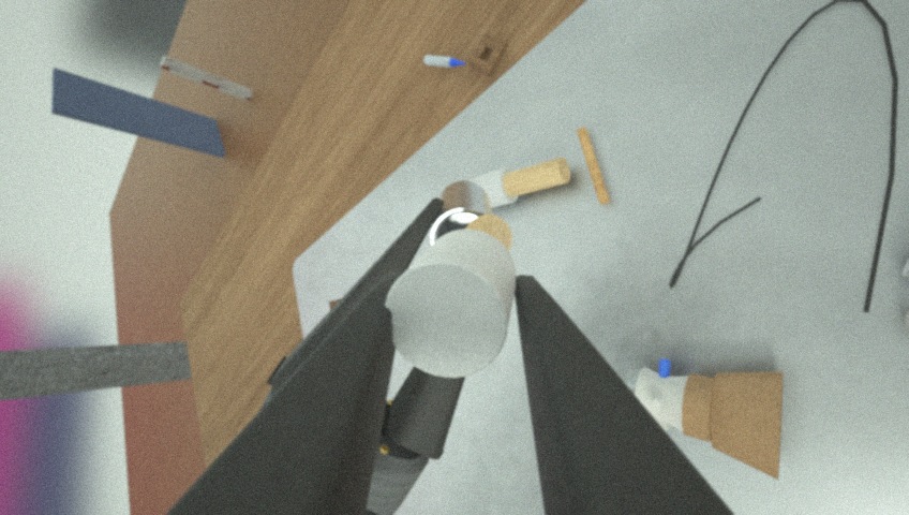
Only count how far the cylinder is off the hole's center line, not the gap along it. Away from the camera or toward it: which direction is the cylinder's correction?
Away from the camera.

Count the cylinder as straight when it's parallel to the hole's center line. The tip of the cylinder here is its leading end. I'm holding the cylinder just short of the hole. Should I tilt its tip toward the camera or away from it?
Toward the camera.

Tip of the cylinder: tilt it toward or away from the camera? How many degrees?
Toward, 7°

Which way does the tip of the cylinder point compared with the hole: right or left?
Right

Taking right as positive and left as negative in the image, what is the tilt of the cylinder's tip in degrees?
10°

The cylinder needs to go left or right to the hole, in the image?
Left
